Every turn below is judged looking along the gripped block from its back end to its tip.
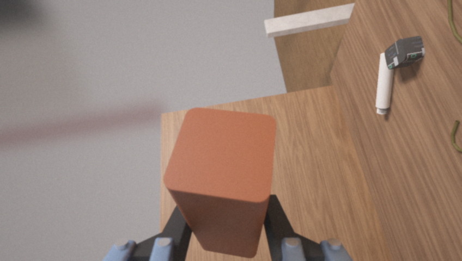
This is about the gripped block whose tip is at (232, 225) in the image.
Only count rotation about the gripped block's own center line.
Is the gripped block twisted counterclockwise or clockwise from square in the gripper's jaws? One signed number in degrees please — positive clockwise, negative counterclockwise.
9.6
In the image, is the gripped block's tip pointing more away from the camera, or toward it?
Away
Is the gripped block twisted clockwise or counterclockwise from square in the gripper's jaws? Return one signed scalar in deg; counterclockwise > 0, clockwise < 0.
-9.6
